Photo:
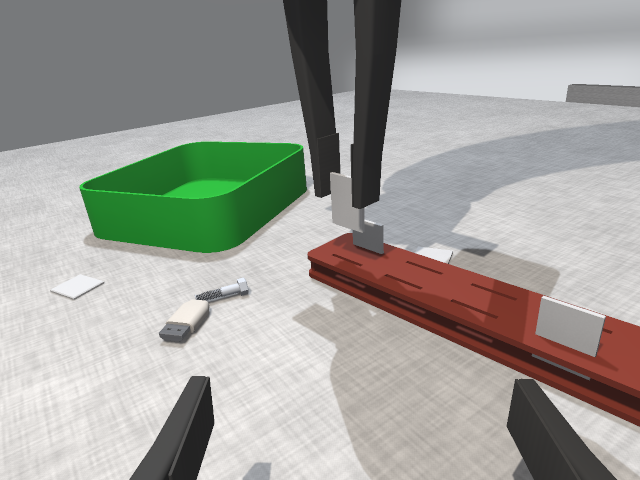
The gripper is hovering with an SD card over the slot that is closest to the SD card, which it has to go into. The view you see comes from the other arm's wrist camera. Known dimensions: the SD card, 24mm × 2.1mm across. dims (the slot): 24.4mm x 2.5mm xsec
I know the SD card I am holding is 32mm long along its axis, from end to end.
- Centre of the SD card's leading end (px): [348, 227]
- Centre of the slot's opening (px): [346, 259]
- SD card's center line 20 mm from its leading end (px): [347, 195]
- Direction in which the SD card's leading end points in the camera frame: [0.07, 0.90, 0.44]
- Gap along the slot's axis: 22.3 mm
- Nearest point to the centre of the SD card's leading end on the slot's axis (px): [345, 227]
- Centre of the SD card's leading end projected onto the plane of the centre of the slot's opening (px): [349, 260]

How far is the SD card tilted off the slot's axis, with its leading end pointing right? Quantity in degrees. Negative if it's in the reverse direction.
-1
